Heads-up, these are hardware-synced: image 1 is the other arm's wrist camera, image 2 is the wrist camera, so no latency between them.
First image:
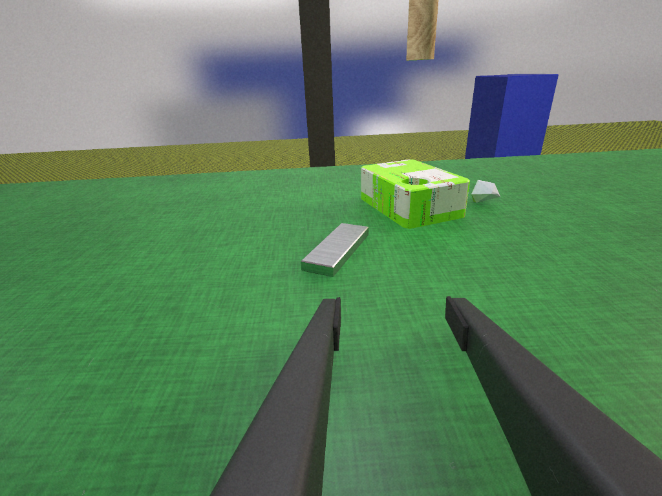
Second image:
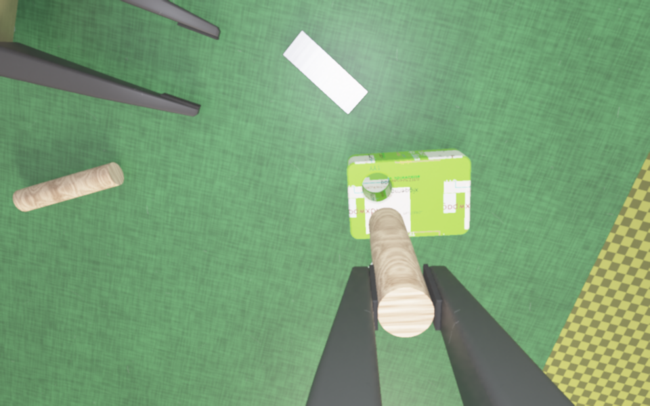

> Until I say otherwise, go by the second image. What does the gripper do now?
Move the grasped peg 0.003 m away from the camera. Then guide it straight in.
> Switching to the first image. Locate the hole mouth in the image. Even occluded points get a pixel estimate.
(415, 180)
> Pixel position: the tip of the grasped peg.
(419, 59)
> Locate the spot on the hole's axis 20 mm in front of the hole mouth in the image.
(417, 152)
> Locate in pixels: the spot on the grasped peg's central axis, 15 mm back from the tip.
(421, 31)
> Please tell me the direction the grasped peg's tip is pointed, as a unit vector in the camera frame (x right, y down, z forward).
[0.04, 0.89, 0.45]
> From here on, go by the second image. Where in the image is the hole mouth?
(377, 187)
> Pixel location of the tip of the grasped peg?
(386, 224)
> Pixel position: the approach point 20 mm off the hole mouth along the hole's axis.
(378, 196)
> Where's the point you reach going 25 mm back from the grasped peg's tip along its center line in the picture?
(390, 244)
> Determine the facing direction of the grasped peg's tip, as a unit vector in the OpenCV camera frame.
[0.07, -0.30, 0.95]
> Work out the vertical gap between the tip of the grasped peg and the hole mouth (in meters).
0.077
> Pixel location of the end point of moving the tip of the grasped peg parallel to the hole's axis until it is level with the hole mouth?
(377, 183)
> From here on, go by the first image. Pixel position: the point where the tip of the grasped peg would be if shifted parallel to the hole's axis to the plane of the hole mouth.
(412, 180)
